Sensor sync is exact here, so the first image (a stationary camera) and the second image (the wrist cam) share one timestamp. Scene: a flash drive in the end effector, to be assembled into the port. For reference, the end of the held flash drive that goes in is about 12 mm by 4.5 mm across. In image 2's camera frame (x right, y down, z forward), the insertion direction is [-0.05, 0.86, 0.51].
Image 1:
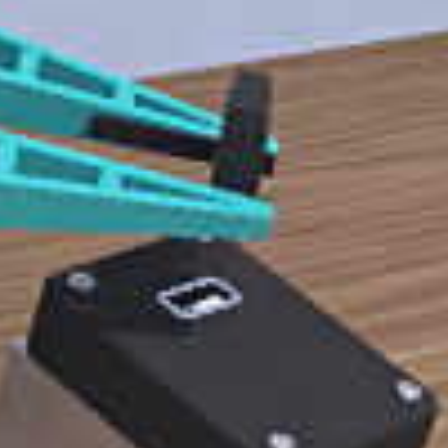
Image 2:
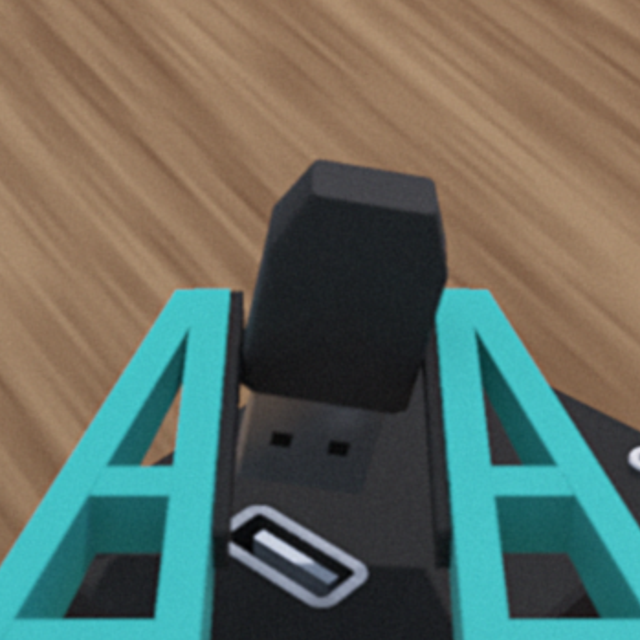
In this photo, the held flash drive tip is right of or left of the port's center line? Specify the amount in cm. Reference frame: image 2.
0.1 cm right
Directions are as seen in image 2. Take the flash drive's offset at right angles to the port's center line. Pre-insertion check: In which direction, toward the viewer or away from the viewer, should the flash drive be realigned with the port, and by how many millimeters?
Toward the viewer, 1 mm
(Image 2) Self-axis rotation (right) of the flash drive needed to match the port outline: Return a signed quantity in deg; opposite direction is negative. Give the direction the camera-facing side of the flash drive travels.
-41
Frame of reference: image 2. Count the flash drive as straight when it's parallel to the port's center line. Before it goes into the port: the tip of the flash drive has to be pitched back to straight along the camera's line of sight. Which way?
Toward the lens
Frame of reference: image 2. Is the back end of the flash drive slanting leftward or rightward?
It slants rightward.
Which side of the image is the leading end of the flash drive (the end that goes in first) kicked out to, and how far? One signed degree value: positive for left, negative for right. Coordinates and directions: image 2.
9°
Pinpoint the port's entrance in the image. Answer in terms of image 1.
x=200, y=297
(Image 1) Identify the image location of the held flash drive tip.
x=219, y=251
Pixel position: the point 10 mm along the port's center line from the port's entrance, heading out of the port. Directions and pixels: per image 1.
x=216, y=248
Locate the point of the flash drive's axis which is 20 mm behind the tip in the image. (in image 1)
x=239, y=157
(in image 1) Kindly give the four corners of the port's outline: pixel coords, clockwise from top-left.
x=163, y=298, x=214, y=280, x=236, y=297, x=185, y=315
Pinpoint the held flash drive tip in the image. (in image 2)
x=299, y=469
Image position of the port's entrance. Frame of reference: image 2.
x=289, y=555
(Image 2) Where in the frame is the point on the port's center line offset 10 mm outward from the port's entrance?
x=293, y=473
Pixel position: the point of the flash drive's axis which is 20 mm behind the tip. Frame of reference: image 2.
x=341, y=309
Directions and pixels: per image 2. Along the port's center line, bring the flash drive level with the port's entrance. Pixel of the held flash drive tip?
x=295, y=551
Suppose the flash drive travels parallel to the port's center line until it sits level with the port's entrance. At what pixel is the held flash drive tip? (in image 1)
x=203, y=300
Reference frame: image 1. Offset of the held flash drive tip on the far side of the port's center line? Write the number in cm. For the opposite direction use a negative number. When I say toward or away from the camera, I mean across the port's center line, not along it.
0.0
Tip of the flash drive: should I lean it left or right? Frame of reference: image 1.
Left.
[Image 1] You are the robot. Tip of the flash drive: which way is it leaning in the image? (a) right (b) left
a
